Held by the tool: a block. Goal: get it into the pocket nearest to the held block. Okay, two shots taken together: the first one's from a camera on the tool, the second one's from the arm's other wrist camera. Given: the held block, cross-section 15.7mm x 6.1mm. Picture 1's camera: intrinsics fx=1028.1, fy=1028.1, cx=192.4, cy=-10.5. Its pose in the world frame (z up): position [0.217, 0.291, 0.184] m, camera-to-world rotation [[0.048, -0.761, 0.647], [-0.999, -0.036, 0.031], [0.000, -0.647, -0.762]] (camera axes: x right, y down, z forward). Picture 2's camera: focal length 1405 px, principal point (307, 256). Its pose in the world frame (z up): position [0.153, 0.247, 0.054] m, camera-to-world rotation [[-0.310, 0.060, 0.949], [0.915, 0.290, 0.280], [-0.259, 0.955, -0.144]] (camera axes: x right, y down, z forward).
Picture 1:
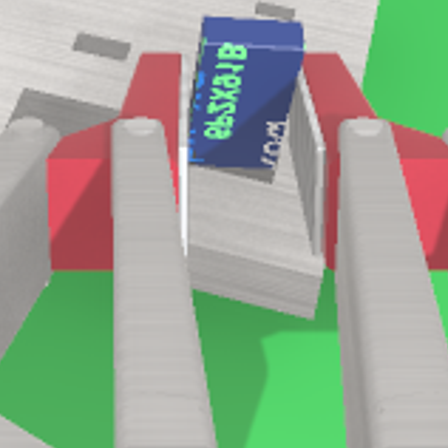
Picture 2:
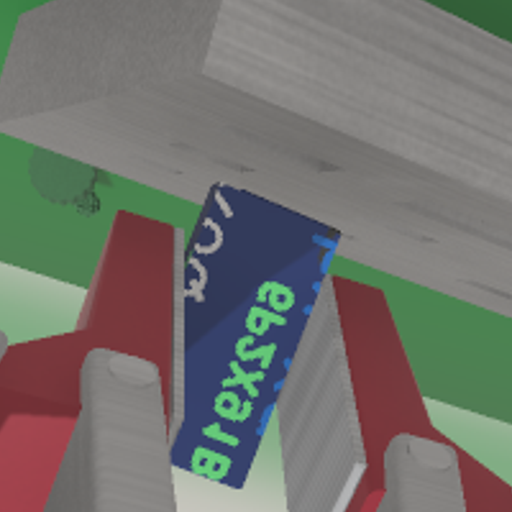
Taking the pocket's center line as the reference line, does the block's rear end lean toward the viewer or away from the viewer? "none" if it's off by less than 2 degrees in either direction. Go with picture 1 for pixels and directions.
away
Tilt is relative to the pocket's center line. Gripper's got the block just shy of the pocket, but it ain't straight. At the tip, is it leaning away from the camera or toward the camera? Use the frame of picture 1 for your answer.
Toward
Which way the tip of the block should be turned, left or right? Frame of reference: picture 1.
It should be turned to the right.
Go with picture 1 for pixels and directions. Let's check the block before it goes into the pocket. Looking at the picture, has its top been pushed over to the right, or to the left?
Right
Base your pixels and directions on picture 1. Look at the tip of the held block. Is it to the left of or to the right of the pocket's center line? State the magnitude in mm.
left, 0.8 mm
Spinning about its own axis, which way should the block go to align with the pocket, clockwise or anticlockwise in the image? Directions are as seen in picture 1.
It should go clockwise.
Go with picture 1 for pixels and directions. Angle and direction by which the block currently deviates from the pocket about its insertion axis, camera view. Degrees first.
15° counterclockwise
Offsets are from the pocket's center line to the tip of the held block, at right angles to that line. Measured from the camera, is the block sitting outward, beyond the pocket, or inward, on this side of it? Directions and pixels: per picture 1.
Inward
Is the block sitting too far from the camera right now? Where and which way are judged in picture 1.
No
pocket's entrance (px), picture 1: (232, 158)
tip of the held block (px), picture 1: (228, 154)
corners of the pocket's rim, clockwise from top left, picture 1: (195, 133), (279, 153), (272, 184), (185, 163)
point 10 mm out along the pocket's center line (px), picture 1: (234, 129)
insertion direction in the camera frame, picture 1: [0.00, 0.65, 0.76]
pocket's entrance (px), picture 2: (277, 149)
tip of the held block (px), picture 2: (277, 206)
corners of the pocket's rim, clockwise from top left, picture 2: (208, 128), (233, 124), (346, 169), (318, 172)
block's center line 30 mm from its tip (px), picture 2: (183, 442)
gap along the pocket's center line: 7.5 mm
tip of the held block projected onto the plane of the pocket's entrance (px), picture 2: (293, 147)
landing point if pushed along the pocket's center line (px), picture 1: (227, 175)
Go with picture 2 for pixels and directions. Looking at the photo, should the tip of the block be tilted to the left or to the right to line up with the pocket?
To the left.
